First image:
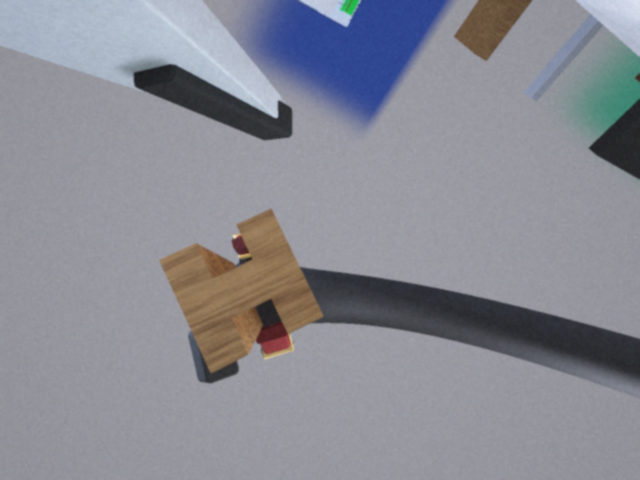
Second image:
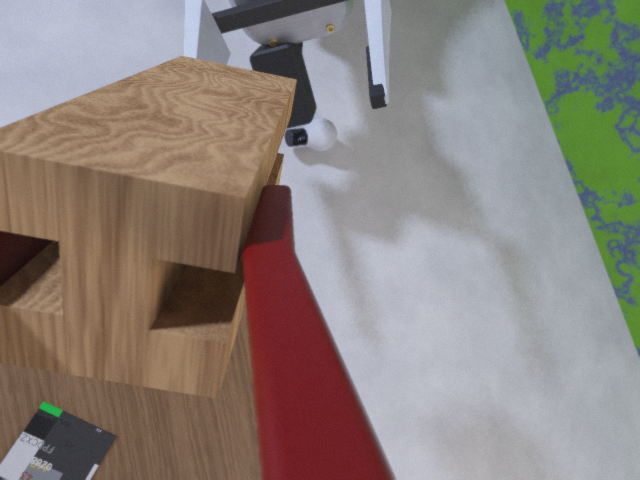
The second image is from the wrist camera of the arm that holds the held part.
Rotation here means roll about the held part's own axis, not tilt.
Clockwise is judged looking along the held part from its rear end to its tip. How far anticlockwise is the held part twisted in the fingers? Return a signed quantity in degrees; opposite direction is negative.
-11
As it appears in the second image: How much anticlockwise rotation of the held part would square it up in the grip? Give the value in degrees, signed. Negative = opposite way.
11
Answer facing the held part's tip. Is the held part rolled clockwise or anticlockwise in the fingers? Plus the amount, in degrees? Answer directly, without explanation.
11° anticlockwise
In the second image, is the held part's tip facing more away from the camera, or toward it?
Away
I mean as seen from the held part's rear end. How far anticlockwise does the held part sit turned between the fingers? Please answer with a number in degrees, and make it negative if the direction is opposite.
-11
